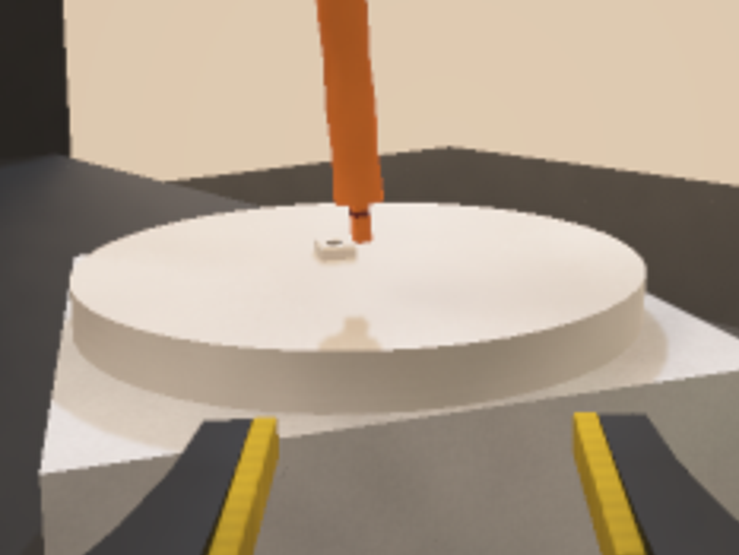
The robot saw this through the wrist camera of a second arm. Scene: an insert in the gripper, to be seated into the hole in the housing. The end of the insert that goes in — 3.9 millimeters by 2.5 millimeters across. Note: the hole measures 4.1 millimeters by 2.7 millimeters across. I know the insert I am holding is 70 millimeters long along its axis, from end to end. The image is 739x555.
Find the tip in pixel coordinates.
(362, 241)
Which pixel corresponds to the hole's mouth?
(334, 242)
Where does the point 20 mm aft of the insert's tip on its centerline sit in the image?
(350, 108)
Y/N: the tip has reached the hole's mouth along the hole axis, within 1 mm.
no
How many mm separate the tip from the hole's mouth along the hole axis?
6 mm
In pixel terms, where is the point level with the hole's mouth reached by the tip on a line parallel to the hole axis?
(362, 279)
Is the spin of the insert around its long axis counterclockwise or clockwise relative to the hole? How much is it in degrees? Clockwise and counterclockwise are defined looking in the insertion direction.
Unclear from this view: somewhere between 25° clockwise and 32° counterclockwise. A closer look or another angle would help.
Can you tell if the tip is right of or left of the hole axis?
right
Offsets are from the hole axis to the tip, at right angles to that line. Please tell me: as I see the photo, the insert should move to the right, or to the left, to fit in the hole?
To the left
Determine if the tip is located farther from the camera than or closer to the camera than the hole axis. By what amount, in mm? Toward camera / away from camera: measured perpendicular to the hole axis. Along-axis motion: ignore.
Unclear from this view: probably between 33 mm closer and 22 mm closer. I'd look again from closer, or from another side.
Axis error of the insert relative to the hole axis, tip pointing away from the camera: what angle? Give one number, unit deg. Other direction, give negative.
-3
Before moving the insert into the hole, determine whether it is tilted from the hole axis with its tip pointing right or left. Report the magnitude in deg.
4° right
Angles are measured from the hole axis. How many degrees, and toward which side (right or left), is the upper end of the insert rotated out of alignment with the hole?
4° to the left
